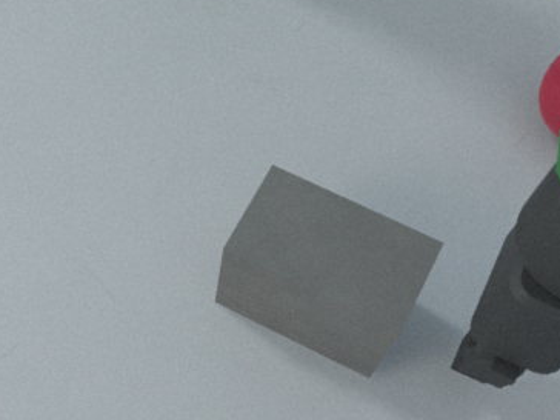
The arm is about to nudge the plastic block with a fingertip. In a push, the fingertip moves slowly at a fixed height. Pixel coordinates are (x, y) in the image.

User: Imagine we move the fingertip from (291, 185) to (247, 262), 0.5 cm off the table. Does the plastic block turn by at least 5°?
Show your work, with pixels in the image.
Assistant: In the image, it goes mostly down.
The center of mass is at (322, 274). Projected to the push's height, it's at (313, 296).
The push's line passes left of the center of mass.
Pushing down, left of the center of mass, turns it counterclockwise.
Answer: Yes.
